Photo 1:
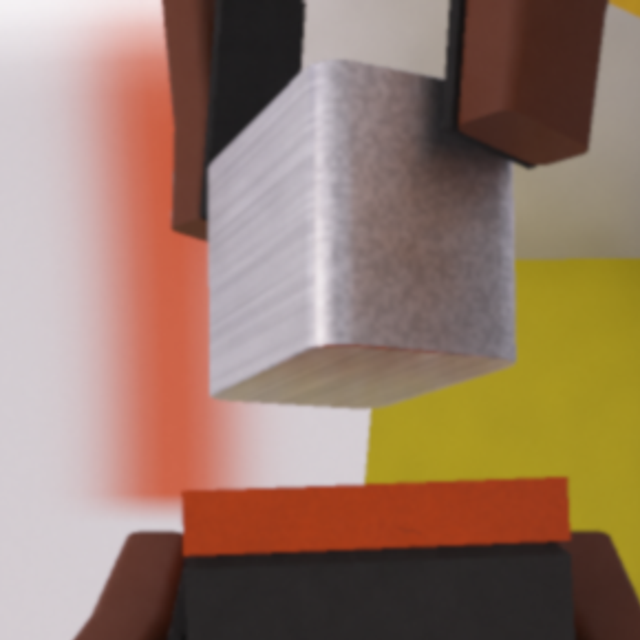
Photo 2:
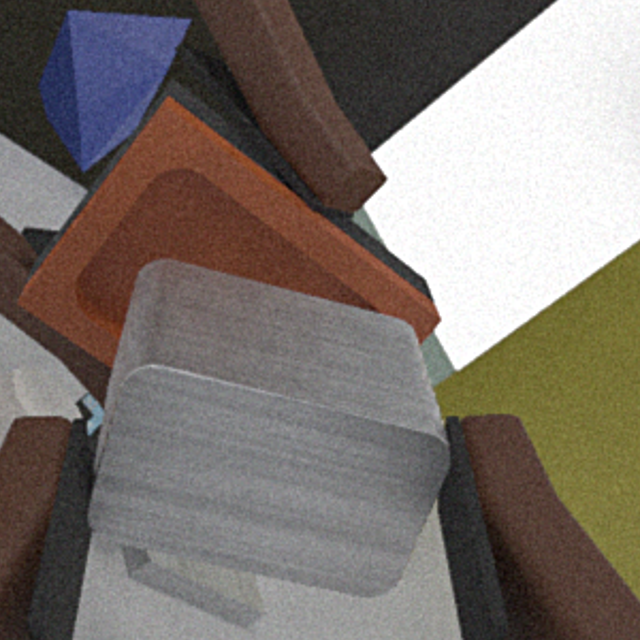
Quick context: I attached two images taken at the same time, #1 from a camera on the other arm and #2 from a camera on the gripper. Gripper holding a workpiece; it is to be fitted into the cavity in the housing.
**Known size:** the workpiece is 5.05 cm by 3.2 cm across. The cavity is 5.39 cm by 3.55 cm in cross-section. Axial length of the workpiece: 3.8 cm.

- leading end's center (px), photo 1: (351, 382)
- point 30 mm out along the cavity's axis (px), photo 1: (354, 293)
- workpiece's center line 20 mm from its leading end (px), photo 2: (263, 426)
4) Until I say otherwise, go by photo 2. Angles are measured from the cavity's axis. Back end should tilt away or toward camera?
toward
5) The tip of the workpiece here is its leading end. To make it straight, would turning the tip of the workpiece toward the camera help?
No
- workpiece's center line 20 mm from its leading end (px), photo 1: (350, 253)
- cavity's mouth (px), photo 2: (231, 312)
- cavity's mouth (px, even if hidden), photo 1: (362, 494)
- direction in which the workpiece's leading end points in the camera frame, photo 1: [0.01, 1.00, -0.06]
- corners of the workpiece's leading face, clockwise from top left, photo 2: (143, 251), (425, 325), (365, 472), (101, 410)
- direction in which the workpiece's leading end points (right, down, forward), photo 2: [-0.02, -0.51, 0.86]
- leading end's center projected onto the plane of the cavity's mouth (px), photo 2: (259, 328)
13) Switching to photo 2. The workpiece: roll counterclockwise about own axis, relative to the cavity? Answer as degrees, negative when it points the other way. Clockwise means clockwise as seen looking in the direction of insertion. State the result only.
22.2
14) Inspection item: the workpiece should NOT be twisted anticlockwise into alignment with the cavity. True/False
True
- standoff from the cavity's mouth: 17.6 mm
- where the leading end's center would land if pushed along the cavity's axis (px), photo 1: (356, 496)
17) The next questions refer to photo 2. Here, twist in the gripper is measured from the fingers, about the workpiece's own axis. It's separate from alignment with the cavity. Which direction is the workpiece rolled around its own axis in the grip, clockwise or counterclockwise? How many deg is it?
16.8 degrees clockwise
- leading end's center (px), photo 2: (260, 368)
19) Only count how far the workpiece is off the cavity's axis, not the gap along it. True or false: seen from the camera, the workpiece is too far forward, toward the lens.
False
